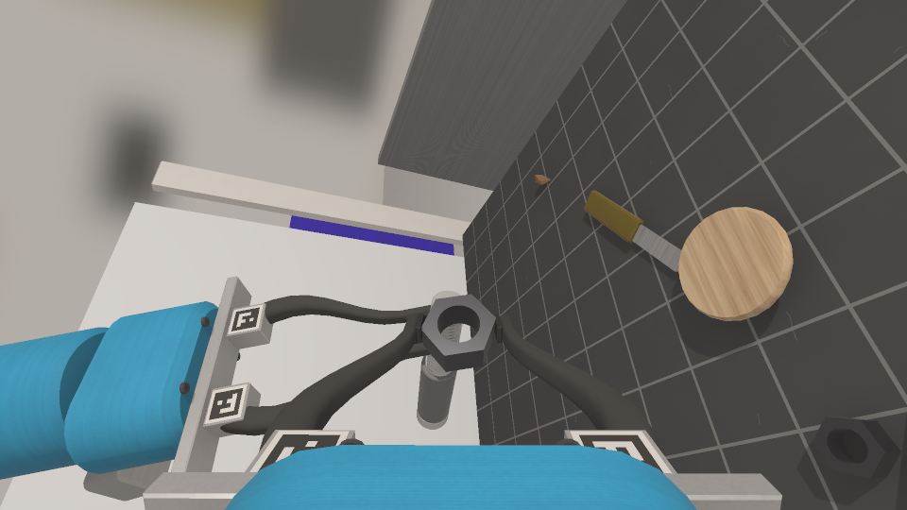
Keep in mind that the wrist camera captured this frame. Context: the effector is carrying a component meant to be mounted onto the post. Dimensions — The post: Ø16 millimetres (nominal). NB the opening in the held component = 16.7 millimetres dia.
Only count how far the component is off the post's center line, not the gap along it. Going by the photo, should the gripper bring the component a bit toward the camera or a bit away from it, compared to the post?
A bit away from the camera, 20.6 mm.
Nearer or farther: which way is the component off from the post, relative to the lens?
Nearer
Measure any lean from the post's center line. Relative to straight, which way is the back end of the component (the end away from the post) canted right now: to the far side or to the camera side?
Camera side
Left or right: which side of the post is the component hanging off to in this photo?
right
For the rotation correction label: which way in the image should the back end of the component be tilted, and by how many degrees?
Right, 7°
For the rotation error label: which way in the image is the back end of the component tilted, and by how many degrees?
Left, 7°
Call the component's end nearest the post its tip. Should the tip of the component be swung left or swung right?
It should be swung left.
